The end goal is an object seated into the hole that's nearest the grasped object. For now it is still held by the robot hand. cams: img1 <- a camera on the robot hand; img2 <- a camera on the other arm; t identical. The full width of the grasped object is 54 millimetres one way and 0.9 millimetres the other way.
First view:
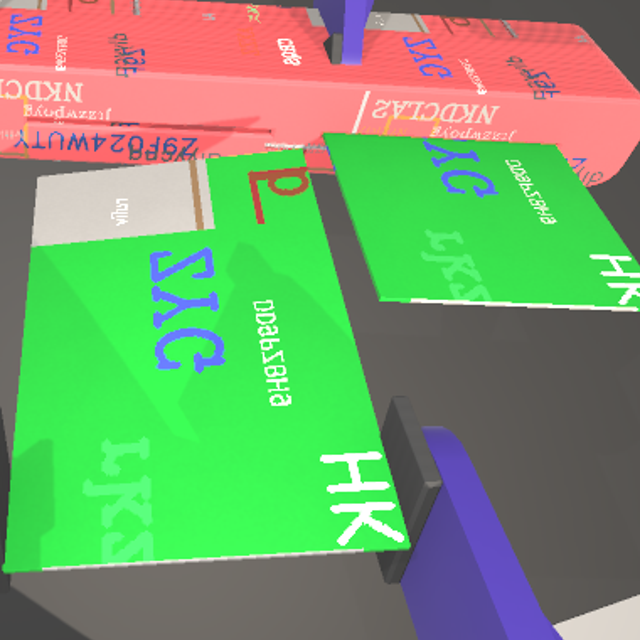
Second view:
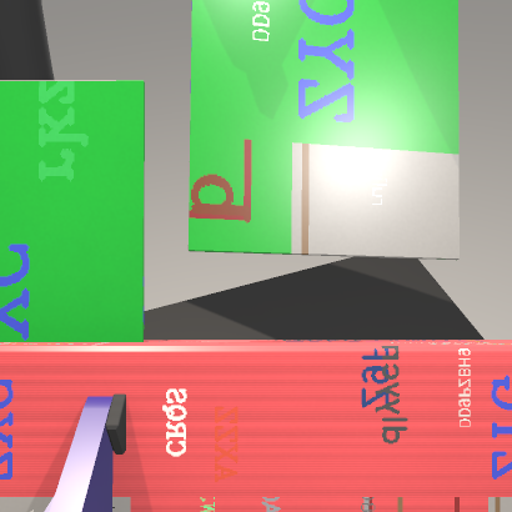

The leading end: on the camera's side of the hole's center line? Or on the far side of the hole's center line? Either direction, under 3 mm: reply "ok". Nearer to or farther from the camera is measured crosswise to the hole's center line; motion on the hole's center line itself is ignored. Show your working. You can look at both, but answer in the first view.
The first view: leading end at (167, 163), hole at (150, 127)
The second view: leading end at (329, 255), hole at (341, 341)
Let g be the gap along the axis, d the offset away from the first view's camera, and s the offset to the right in the first view
s ≈ 2.9 mm
In the first view it looks 7.6 mm out along the axis: 0.55 g + 0.84 d - 0.01 s = 7.6
In the second view it looks 16.6 mm out along the axis: 1.0 g + 0.05 d - 0.02 s = 16.6
Solving: g = 16.8 mm, d = -1.9 mm
Final answer: ok
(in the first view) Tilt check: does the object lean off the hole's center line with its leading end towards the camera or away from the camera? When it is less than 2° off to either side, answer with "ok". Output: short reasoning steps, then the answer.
If it were straight, the object would be seen about 36° from end-on
It's seen about 37° from end-on
Its back end leans 37 - 36 = 1° away from the camera, so its leading end points towards the camera
Final answer: ok
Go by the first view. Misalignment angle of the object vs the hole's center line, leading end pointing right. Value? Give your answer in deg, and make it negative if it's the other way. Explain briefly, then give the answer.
Leading end at (167, 163)
50 mm back along its center line: (183, 352)
If it were straight, that would be at (187, 346)
The difference has a component of 4.2 px left
At about 6.19 px/mm, that's 4.2 / 6.19 = 0.7 mm
Its back end leans asin(0.7 / 50) = 1° that way, so its leading end points right
Final answer: 1
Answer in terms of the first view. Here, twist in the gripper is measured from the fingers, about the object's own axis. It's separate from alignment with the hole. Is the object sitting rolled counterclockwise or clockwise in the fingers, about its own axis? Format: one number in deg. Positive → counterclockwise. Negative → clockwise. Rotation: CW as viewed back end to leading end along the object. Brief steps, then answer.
Across its leading end, its midline runs from (44, 177) to (294, 150)
Square in the fingers, that would run from (42, 165) to (293, 162)
So it's rolled about 7° counterclockwise
Final answer: 7
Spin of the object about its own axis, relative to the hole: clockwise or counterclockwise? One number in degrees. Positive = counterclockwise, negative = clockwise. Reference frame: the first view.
11
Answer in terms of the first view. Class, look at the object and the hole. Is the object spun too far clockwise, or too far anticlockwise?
anticlockwise
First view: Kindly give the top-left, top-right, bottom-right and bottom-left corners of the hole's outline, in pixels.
(32, 118), (267, 131), (266, 135), (32, 123)
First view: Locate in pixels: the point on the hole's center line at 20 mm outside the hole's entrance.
(155, 182)
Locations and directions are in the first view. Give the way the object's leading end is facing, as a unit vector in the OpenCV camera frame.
[0.00, -0.74, 0.67]
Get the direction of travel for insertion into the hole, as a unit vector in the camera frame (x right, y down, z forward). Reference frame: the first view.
[-0.01, -0.73, 0.69]
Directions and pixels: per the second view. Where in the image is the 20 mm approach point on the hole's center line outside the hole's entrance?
(341, 240)
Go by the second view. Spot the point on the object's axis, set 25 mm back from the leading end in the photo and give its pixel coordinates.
(330, 128)
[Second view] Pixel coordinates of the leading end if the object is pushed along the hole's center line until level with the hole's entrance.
(329, 342)
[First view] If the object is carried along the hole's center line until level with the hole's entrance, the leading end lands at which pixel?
(162, 118)
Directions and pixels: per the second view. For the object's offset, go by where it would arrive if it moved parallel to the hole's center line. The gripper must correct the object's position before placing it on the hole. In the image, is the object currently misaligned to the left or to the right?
To the left
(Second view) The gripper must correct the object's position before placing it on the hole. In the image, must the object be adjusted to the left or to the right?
To the right
